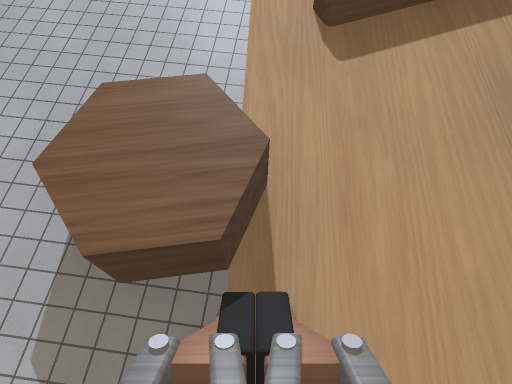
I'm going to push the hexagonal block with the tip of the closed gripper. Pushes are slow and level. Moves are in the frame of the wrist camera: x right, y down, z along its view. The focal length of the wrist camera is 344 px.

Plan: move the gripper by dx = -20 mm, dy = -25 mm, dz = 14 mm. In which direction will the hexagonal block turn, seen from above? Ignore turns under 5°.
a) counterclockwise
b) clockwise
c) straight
c

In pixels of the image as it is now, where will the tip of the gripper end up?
[196, 225]

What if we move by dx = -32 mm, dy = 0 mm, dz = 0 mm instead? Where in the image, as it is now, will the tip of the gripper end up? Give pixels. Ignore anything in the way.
[149, 315]
